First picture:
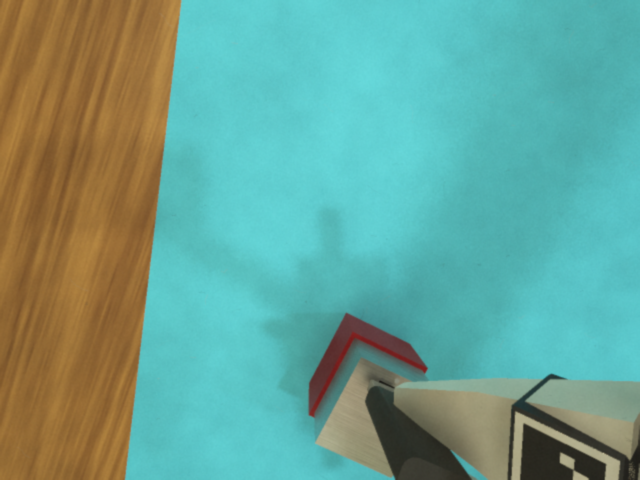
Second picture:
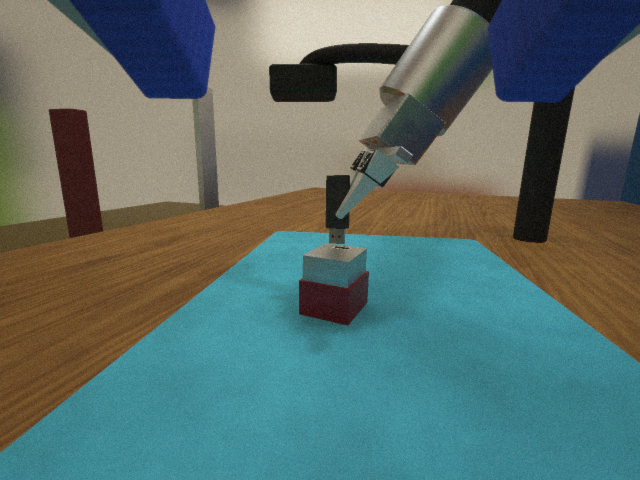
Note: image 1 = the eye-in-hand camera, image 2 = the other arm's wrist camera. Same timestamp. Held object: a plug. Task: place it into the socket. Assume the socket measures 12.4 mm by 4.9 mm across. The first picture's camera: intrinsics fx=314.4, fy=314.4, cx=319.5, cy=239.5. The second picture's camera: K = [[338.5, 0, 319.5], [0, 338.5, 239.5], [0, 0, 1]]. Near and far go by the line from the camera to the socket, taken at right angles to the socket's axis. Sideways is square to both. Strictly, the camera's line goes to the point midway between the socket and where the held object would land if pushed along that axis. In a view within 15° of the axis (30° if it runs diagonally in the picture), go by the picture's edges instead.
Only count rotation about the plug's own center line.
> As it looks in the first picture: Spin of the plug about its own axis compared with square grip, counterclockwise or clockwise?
clockwise
